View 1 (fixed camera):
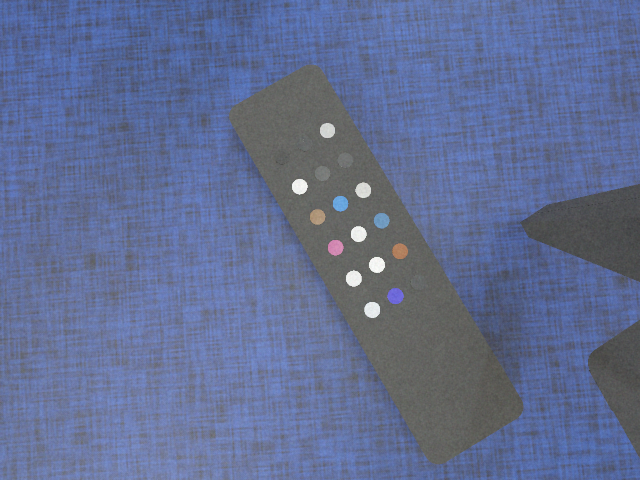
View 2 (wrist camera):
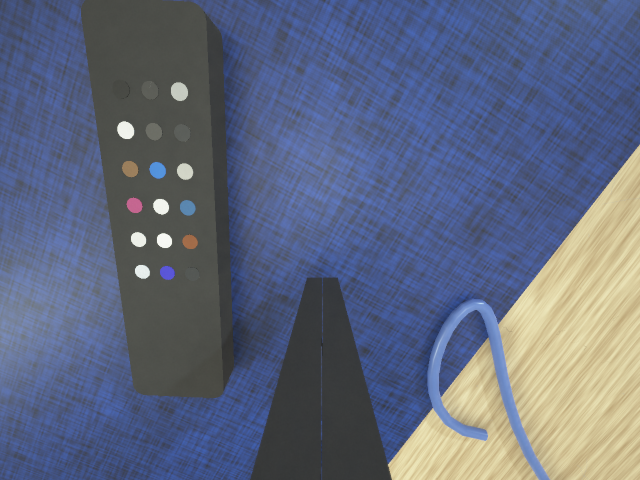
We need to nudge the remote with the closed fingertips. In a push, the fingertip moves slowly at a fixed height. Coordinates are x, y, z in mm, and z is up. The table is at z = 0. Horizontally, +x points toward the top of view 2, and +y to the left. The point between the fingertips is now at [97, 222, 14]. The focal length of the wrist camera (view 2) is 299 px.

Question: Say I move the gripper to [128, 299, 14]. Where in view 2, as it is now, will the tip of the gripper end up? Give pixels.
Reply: [162, 222]

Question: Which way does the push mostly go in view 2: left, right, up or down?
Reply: left

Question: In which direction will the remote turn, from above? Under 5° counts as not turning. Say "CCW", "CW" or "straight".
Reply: straight
